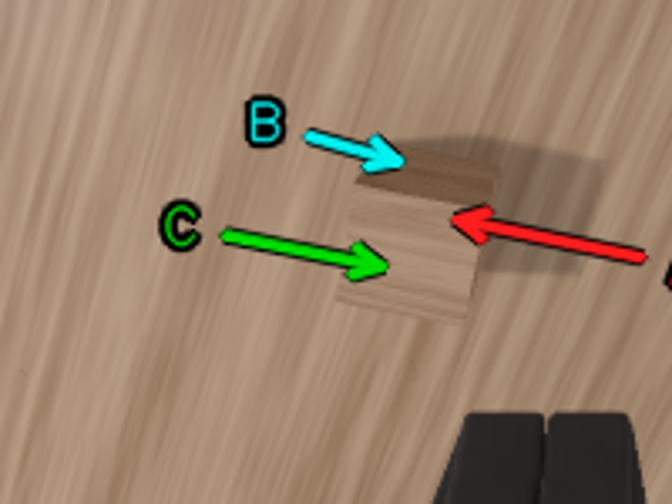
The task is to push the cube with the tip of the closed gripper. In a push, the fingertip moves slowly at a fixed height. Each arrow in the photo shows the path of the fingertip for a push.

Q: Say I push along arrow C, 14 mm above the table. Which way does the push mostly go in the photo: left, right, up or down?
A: right

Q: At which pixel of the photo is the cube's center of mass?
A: [421, 231]

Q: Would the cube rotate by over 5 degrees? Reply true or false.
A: true
